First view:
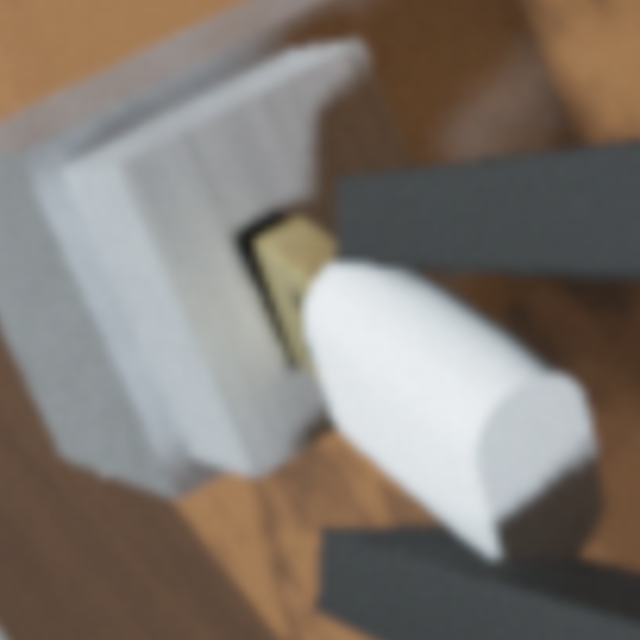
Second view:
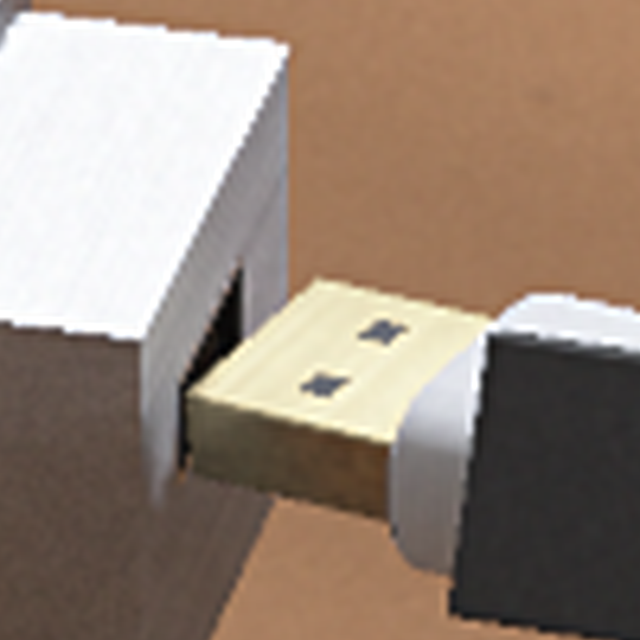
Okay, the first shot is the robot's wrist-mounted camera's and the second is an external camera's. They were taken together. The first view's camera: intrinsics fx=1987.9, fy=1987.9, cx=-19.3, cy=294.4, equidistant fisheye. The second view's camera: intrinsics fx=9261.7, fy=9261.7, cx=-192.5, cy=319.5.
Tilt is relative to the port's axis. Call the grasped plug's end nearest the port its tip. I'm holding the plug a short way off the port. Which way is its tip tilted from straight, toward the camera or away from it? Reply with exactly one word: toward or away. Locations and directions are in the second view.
away
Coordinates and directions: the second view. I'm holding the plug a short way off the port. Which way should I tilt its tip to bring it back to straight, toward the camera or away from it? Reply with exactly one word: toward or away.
toward
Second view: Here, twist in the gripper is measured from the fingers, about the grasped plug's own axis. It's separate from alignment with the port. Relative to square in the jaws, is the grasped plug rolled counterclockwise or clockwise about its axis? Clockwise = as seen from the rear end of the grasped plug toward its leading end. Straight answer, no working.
Counterclockwise
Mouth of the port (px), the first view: [285, 289]
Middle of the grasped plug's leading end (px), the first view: [297, 288]
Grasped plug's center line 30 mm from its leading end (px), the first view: [496, 443]
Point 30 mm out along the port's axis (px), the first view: [473, 307]
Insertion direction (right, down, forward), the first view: [-0.29, -0.05, 0.96]
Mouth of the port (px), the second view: [209, 369]
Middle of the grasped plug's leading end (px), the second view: [253, 375]
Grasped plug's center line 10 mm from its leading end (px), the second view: [436, 419]
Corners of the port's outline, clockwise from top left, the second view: [241, 260], [240, 348], [176, 480], [176, 390]
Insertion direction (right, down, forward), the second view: [-0.96, -0.13, 0.25]
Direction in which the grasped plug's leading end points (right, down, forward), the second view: [-0.82, -0.20, 0.54]
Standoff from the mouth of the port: 2.1 mm
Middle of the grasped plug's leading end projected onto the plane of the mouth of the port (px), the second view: [209, 369]
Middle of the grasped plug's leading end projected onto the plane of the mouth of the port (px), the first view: [286, 287]
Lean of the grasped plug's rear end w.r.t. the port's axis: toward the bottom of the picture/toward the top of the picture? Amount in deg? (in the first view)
Down, 18.1°
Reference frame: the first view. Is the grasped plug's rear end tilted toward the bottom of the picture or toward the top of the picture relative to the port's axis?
Down
